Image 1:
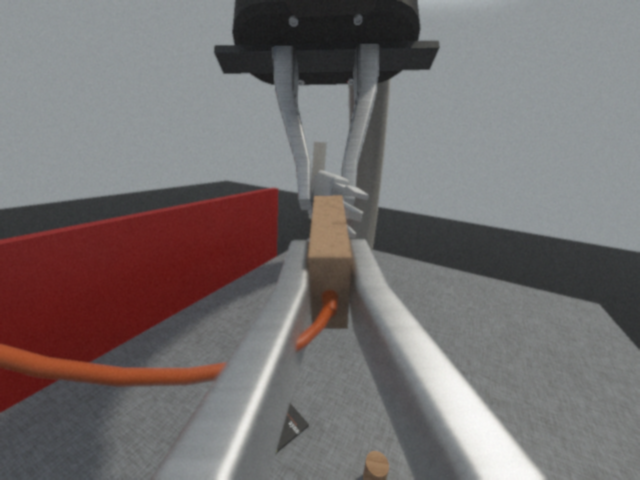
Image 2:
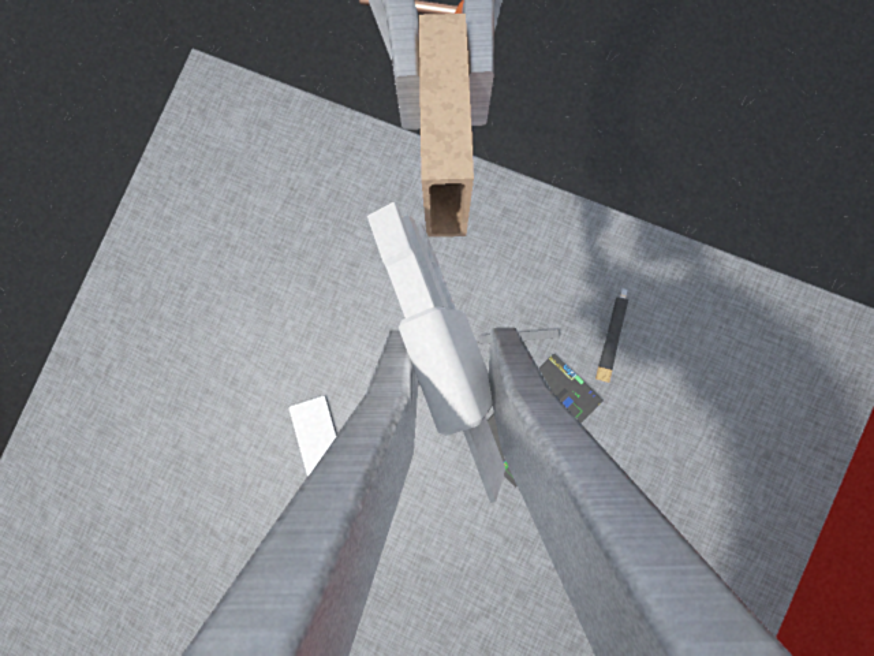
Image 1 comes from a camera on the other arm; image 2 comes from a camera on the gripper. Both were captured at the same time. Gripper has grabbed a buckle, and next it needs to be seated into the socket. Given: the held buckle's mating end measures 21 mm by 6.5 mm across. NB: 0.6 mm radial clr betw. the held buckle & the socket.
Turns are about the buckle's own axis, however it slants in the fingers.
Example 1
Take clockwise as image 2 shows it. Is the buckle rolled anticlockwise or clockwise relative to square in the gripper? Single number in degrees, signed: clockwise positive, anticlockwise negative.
-17

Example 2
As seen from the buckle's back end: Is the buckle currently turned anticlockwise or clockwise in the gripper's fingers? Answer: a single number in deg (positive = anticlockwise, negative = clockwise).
17

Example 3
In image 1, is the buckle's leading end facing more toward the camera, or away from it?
Toward

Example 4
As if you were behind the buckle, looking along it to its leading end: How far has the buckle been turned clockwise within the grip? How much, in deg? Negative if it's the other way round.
-17

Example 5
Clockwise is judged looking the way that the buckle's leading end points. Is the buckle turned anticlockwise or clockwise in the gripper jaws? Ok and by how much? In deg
17° anticlockwise
